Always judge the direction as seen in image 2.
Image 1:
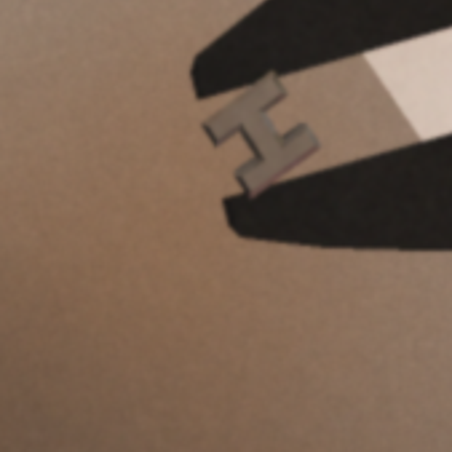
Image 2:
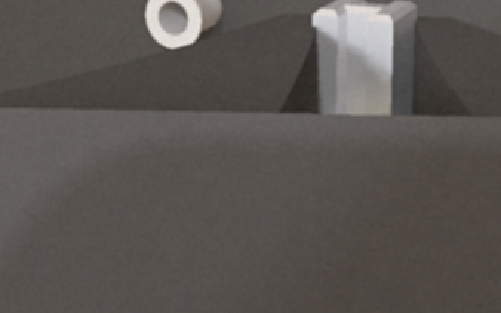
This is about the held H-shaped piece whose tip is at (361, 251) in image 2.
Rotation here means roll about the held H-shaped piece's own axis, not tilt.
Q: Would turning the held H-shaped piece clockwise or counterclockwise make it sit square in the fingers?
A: Counterclockwise
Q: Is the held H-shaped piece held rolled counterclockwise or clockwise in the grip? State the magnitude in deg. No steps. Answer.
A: Clockwise, 19.6°
